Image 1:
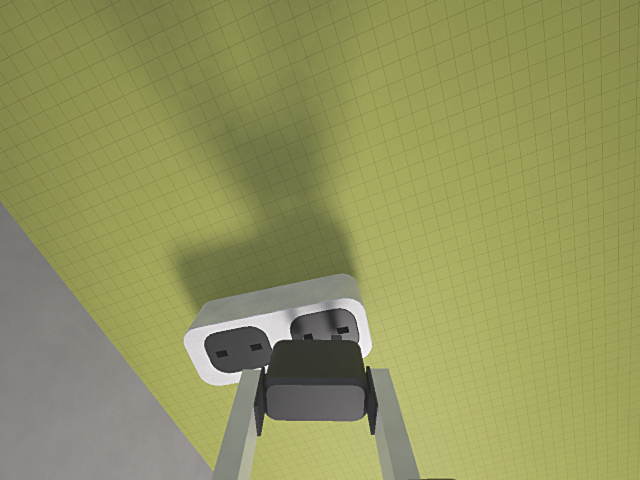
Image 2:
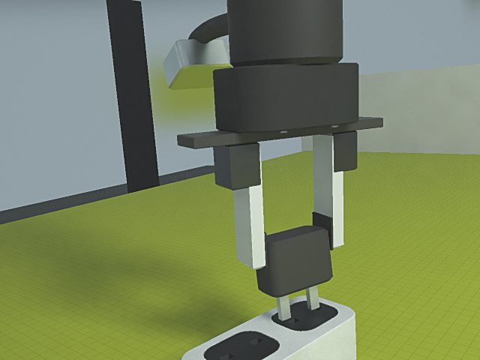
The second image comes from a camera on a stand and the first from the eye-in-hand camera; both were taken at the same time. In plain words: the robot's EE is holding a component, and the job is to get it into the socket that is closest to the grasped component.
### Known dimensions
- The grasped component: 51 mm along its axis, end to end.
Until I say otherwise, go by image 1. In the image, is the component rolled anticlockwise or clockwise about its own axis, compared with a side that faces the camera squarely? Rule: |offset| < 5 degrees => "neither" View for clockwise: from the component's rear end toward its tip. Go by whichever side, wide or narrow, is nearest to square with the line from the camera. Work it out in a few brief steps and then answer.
Across its tip, its midline runs from (293, 337) to (341, 337)
Square to the camera, that would run from (293, 336) to (341, 338)
So it's rolled about 2° anticlockwise
=> neither
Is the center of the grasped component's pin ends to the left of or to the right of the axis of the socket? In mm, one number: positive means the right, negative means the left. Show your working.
Tip at (317, 337), socket at (324, 333)
Gap along the axis ≈ 2.2 mm
Pushed straight in, it lands at (317, 334)
Its miss has a component of 7.5 px to the left
Scale that way ≈ 1.68 px/mm
Offset = 7.5 / 1.68 = 4.5 mm
=> -4.5
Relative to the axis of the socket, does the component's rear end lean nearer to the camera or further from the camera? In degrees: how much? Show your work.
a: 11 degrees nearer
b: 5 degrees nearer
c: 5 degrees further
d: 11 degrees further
If it were straight, the component would be seen about 38° from end-on
It's seen about 33° from end-on
Its rear end leans 38 - 33 = 5° nearer to the camera, so its tip points further from the camera
=> b
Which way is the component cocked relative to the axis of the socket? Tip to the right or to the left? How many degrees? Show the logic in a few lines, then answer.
Tip at (317, 337)
50 mm back along its center line: (315, 401)
If it were straight, that would be at (317, 409)
The difference has a component of 1.9 px to the left
At about 2.29 px/mm, that's 1.9 / 2.29 = 0.8 mm
Its rear end leans asin(0.8 / 50) = 1° that way, so its tip points to the right
=> Right, 1 degree
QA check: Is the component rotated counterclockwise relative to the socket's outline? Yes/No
No
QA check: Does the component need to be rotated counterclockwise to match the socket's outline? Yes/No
Yes
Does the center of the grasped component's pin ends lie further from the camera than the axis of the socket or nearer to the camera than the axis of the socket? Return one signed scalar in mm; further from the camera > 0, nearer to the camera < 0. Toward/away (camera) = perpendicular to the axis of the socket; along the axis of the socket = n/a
0.6
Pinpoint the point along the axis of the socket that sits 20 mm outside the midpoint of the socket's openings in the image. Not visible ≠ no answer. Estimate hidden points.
(325, 357)
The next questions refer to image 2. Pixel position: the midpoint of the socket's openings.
(304, 314)
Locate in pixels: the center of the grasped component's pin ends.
(299, 313)
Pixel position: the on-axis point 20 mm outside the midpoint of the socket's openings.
(303, 284)
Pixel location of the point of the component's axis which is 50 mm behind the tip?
(290, 235)
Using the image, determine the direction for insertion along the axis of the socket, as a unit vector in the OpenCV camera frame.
[0.07, 0.98, 0.17]
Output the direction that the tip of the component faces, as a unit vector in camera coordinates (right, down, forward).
[0.13, 0.99, 0.11]
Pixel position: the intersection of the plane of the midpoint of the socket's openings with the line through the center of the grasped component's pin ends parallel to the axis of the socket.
(299, 317)
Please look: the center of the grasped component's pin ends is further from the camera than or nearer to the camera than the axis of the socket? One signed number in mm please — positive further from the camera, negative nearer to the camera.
-3.2
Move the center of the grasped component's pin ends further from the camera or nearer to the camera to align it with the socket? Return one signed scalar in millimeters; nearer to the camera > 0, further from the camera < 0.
-3.2
